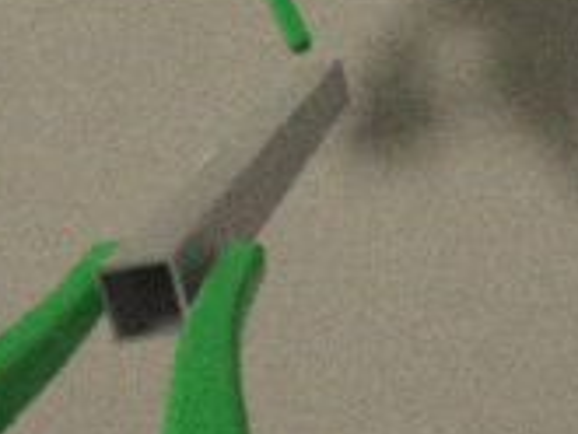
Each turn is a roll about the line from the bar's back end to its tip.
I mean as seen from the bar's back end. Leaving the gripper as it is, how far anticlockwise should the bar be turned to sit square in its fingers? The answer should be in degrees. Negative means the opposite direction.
-12
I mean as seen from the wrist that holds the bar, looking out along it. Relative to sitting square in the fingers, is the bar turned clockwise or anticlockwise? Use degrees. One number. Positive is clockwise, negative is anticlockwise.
-12
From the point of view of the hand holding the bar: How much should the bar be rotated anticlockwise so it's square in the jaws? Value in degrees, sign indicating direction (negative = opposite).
-12
